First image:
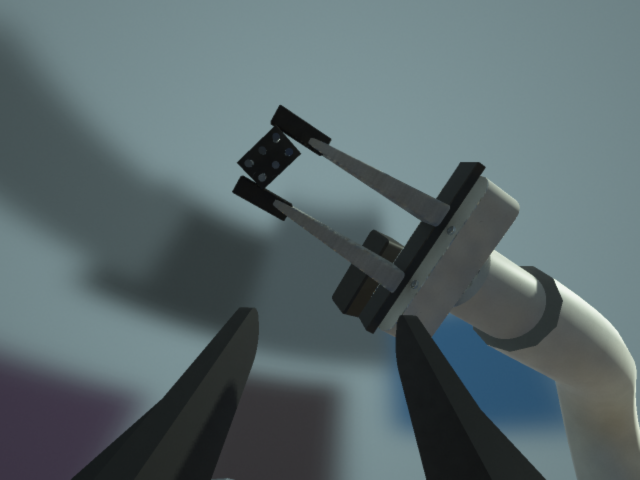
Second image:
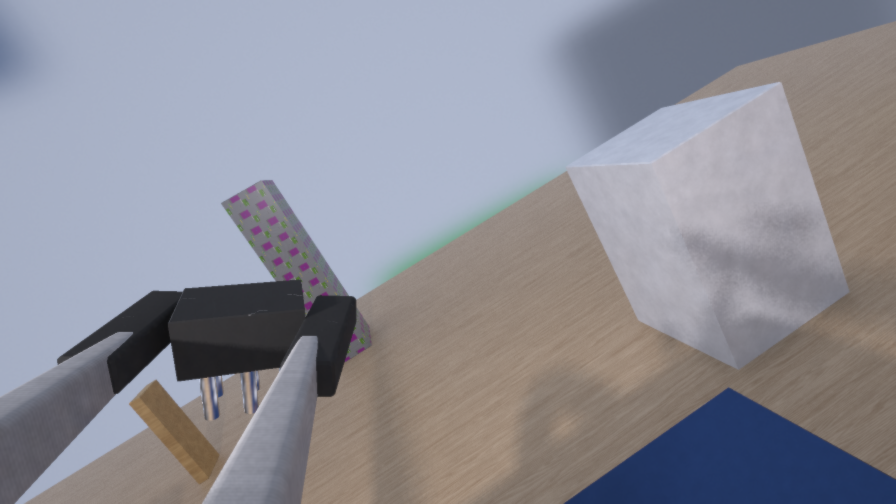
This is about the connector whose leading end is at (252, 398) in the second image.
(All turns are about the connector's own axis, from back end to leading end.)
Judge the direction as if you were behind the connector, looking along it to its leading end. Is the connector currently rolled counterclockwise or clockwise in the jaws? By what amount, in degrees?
counterclockwise, 17°
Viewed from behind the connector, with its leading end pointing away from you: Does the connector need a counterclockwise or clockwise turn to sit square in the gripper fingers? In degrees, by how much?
clockwise, 17°
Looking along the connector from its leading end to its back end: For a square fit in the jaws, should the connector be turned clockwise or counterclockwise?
counterclockwise
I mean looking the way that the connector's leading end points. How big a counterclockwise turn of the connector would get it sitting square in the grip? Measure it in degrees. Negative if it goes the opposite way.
-17
